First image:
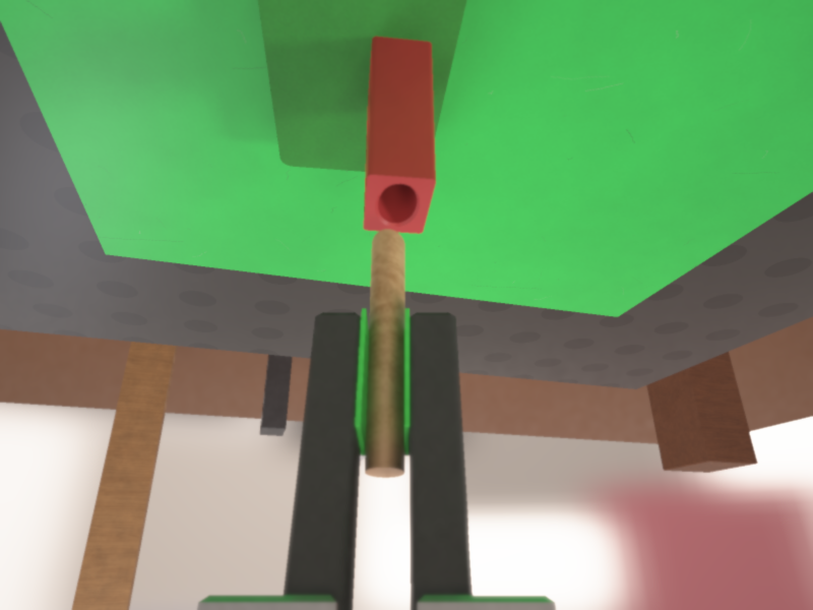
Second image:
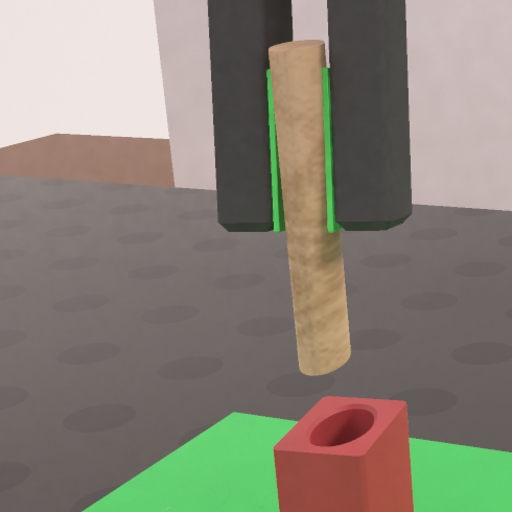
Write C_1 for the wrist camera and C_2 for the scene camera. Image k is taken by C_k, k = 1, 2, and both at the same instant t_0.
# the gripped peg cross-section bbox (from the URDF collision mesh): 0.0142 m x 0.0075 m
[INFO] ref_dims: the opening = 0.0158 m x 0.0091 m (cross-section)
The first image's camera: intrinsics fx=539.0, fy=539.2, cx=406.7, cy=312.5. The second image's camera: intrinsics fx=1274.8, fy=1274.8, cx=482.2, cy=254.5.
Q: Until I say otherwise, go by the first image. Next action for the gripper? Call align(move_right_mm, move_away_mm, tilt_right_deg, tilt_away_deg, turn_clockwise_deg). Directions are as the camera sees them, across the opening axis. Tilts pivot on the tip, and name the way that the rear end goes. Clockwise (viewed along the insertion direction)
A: align(1.9, 0.2, 0, 0, 7)
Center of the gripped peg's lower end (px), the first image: (388,246)
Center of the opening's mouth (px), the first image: (397,206)
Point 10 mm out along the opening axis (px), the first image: (397,243)
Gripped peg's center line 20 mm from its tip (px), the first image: (387,328)
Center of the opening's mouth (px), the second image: (342,424)
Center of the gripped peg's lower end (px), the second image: (325,359)
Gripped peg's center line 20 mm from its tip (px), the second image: (314,237)
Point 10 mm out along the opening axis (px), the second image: (337,365)
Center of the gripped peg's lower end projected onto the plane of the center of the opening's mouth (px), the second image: (330,423)
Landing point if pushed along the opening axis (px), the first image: (389,206)

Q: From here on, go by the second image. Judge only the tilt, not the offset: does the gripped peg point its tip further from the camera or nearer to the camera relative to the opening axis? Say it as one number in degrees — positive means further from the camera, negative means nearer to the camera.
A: 0.0
